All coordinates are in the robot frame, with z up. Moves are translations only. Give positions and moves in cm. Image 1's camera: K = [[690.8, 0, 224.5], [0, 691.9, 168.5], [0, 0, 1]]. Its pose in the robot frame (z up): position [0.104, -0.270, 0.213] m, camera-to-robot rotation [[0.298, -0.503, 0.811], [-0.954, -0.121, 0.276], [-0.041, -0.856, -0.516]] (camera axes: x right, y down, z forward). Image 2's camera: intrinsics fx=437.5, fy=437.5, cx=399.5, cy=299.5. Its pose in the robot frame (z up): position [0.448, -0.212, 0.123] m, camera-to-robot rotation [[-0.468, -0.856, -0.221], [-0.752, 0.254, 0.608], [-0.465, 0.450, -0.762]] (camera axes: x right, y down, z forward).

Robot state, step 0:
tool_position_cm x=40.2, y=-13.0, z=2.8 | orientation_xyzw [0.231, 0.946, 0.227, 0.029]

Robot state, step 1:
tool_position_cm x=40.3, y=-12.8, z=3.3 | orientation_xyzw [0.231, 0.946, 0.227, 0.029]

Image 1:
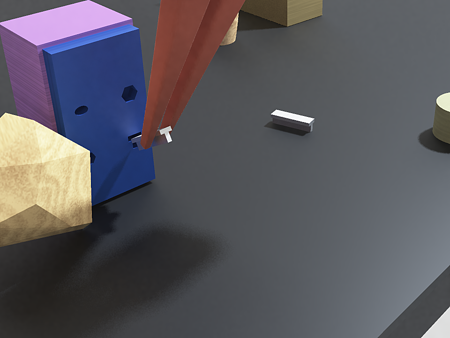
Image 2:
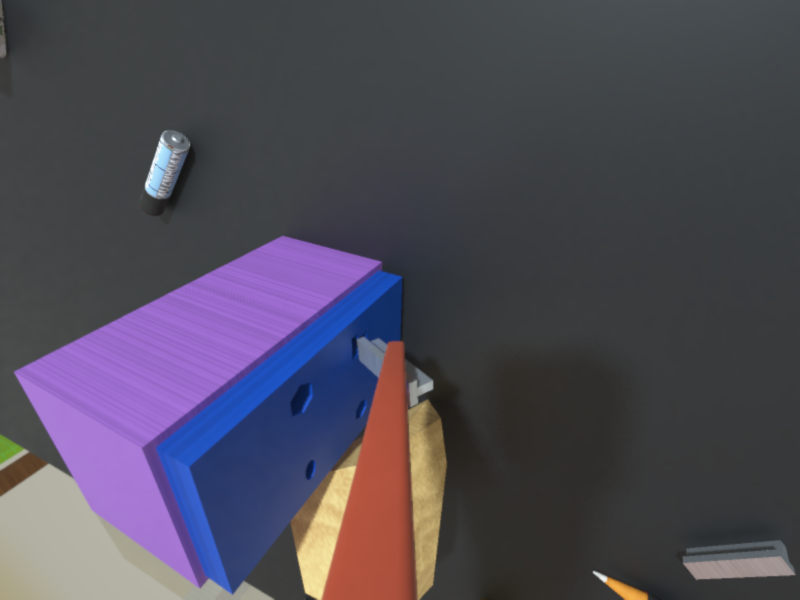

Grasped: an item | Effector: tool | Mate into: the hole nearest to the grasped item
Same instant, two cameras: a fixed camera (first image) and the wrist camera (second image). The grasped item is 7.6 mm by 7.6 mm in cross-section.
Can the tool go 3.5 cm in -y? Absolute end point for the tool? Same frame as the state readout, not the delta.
x=40.3, y=-16.3, z=3.3
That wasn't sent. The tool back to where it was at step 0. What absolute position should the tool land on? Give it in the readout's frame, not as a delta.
x=40.2, y=-13.0, z=2.8
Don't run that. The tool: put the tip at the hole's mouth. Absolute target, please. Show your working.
Now at x=40.3, y=-12.8, z=3.3
Move by x=0.2, y=0.3, z=0.0
x: 40.3 + 0.2 = 40.5
y: -12.8 + 0.3 = -12.5
z: 3.3 + 0.0 = 3.3
So: x=40.5, y=-12.5, z=3.3
